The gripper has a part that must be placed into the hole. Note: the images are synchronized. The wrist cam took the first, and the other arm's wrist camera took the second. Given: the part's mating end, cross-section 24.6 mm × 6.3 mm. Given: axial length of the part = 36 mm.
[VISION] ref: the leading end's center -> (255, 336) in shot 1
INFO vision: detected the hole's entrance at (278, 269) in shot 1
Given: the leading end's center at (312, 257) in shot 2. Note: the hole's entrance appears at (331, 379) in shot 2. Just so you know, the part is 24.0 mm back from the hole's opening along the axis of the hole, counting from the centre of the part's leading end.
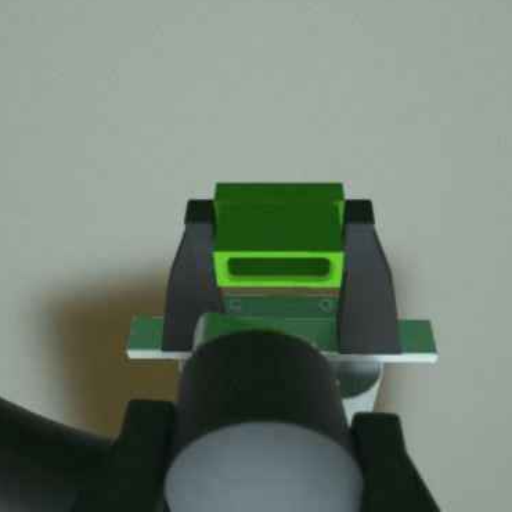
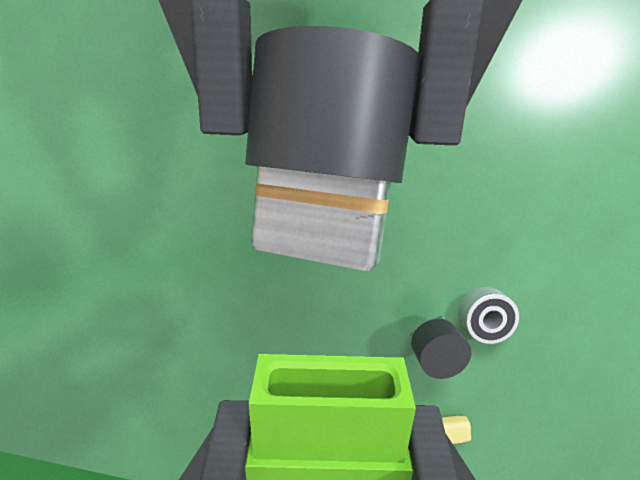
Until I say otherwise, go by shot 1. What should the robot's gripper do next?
Tilt the part's tail end 4.5 degrees left and 19.4 degrees farther from the camera, pivoting on its leading end. Turn it 20.6 degrees counterclockwise, as seen from its tail end. Shift the part 5 mm right and 7 mm farther from the camera. Then push it straight in.
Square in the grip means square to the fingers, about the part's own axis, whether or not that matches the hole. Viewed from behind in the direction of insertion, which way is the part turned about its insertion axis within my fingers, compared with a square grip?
Clockwise
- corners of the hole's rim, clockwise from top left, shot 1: (226, 259), (331, 260), (329, 279), (228, 278)
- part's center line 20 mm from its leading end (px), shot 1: (260, 408)
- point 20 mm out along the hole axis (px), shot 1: (277, 340)
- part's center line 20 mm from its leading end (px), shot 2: (325, 149)
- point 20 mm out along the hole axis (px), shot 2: (336, 298)
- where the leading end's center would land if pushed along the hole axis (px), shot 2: (311, 352)
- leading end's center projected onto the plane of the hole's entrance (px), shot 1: (259, 249)
